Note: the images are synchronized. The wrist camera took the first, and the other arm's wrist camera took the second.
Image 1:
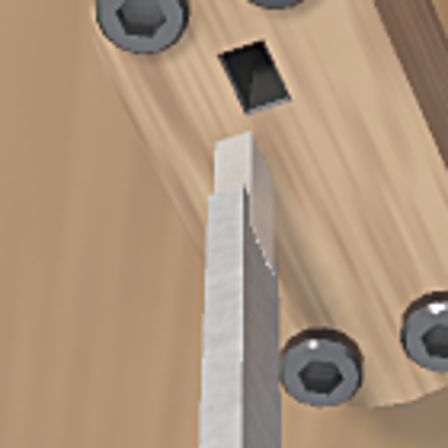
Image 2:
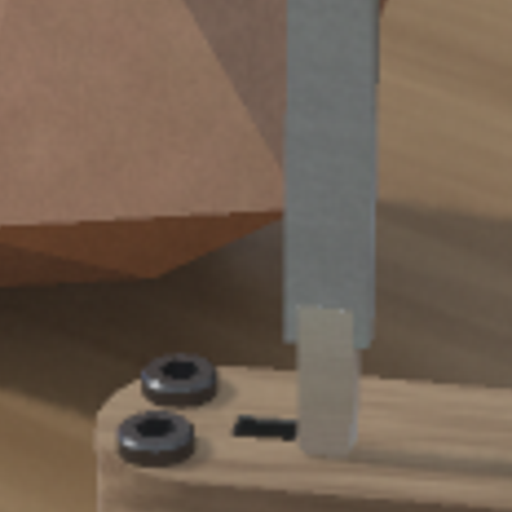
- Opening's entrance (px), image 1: (254, 77)
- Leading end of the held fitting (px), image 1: (244, 156)
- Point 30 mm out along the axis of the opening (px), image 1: (219, 355)
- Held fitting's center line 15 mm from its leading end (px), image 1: (243, 280)
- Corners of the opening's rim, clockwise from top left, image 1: (221, 56), (261, 42), (288, 99), (248, 112)
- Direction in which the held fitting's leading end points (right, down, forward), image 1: [0.00, -0.51, 0.86]
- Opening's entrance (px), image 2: (266, 427)
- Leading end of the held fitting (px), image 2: (327, 449)
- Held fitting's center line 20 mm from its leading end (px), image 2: (330, 205)
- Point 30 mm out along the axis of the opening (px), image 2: (263, 68)
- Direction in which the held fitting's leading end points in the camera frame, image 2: [-0.04, 0.90, 0.44]
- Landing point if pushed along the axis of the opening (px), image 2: (327, 452)
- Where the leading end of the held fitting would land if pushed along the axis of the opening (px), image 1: (244, 154)

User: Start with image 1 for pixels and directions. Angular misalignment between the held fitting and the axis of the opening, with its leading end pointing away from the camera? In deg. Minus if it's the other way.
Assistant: +2.0

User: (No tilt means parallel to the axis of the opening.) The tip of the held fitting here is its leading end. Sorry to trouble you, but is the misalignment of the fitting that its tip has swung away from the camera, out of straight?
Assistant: Yes

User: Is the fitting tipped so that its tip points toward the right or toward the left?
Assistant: Its tip points toward the left.

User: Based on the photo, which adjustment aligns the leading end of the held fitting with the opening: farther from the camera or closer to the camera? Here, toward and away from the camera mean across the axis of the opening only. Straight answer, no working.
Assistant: Closer

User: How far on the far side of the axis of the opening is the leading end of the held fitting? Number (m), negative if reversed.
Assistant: +0.006

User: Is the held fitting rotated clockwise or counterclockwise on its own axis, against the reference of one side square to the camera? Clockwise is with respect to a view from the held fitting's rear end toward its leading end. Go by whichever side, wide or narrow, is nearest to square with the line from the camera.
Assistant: Counterclockwise
